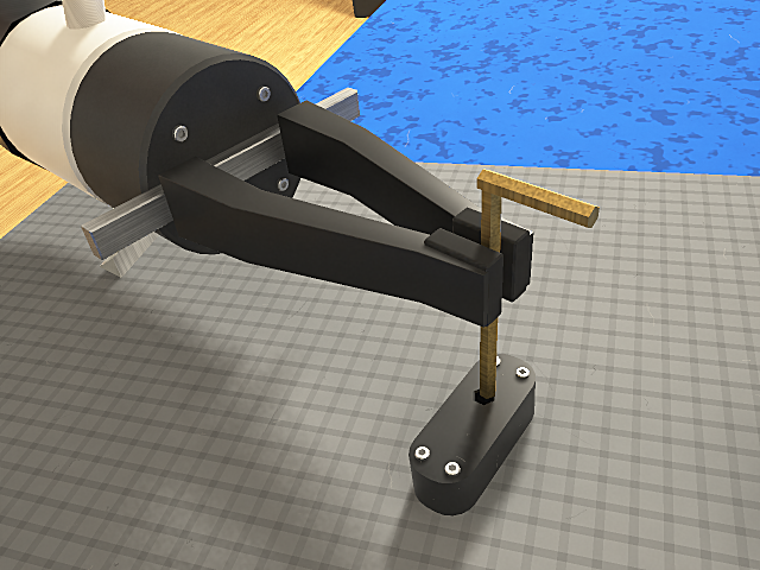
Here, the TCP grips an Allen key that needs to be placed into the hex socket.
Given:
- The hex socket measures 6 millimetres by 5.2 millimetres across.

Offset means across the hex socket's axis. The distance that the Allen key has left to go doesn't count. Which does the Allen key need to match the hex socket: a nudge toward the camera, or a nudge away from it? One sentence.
It needs a nudge toward the camera.
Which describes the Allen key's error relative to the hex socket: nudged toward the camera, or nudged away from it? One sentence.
It's nudged away from the camera.
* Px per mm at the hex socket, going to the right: 3.4
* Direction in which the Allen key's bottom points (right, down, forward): [0.08, 0.77, 0.64]
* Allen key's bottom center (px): [487, 392]
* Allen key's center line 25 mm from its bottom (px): [488, 332]
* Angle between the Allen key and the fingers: 90°
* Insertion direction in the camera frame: [0.12, 0.76, 0.63]
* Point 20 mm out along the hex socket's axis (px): [482, 348]
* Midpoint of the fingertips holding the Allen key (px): [508, 279]
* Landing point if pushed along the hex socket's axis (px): [487, 393]
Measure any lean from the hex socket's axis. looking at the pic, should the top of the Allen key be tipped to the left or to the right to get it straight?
left
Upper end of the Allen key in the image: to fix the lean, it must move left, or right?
left
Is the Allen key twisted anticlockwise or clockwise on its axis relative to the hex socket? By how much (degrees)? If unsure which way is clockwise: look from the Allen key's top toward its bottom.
5° clockwise
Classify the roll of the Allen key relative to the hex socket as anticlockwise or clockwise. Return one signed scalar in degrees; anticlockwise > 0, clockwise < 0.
-5
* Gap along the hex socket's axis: 0 mm
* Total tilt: 2°
